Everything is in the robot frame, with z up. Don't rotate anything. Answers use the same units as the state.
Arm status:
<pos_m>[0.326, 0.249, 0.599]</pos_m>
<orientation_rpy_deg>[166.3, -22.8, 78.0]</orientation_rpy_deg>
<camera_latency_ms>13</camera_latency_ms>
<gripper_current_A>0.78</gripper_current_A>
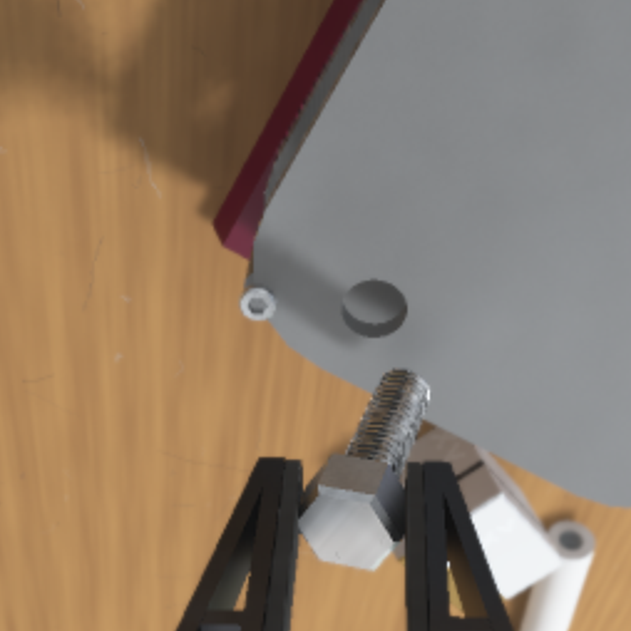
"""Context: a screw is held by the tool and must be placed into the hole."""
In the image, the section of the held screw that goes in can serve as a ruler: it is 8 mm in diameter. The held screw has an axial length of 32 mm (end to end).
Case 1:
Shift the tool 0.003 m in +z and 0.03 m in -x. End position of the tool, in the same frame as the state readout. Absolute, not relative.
[0.296, 0.249, 0.602]
